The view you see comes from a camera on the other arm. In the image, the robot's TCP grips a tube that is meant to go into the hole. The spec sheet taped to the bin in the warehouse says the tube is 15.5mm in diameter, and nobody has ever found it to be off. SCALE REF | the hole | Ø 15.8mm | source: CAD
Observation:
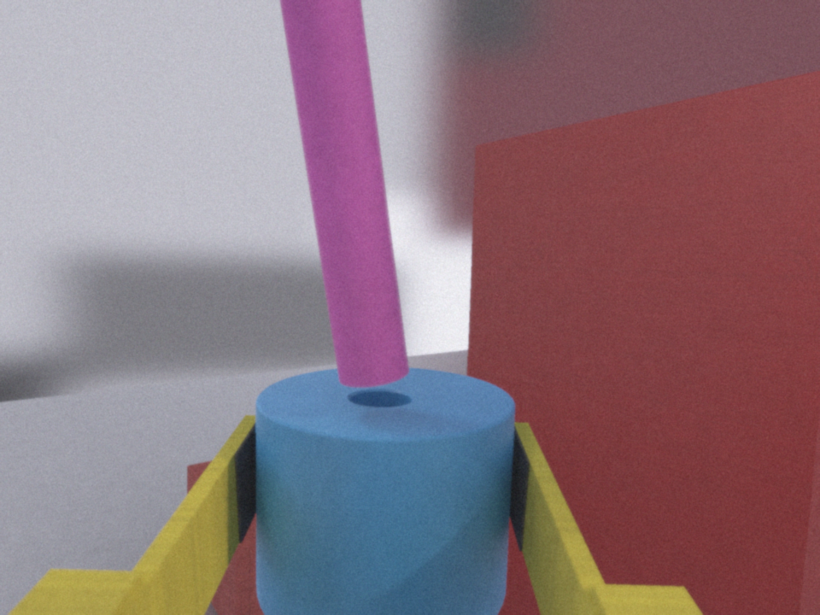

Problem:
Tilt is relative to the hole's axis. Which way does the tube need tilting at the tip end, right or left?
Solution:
Left
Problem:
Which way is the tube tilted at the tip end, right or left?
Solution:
Right
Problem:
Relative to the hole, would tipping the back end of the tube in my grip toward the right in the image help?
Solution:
Yes
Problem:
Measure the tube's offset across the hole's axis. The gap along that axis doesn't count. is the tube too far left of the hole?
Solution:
yes
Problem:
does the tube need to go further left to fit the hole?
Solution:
no
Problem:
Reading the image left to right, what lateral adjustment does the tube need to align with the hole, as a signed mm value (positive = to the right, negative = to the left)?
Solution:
+1.6 mm
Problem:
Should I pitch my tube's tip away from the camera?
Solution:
No.
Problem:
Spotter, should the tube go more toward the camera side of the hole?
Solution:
No
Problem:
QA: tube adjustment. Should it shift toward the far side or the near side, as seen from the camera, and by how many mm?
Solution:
Far side, 15.0 mm
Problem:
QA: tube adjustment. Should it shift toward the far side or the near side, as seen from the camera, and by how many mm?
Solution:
Far side, 15.0 mm
